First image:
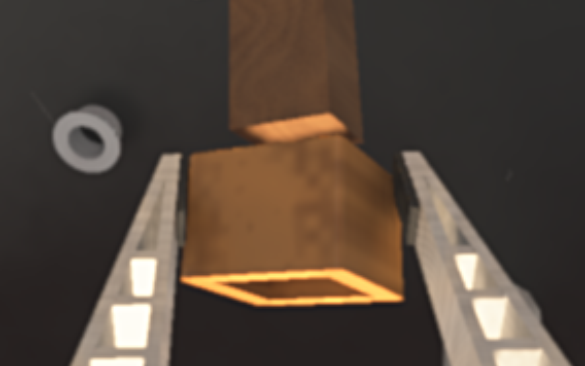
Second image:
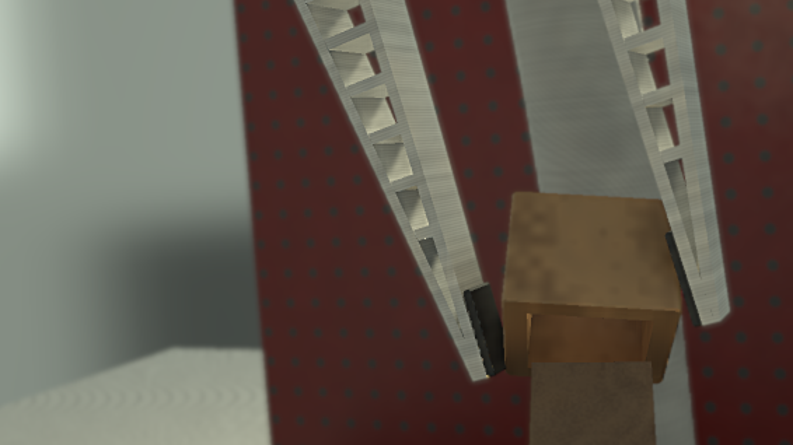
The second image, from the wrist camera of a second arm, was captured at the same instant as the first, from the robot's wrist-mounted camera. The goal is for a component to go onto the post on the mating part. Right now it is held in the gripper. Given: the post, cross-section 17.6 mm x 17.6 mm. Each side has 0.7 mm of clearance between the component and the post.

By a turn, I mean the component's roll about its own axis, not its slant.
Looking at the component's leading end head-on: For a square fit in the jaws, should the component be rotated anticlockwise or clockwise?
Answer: anticlockwise
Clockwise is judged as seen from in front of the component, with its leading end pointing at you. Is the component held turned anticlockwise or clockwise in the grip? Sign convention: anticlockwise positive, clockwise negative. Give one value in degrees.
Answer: -29.1
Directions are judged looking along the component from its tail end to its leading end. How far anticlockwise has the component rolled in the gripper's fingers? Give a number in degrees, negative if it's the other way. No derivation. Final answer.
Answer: +29.1
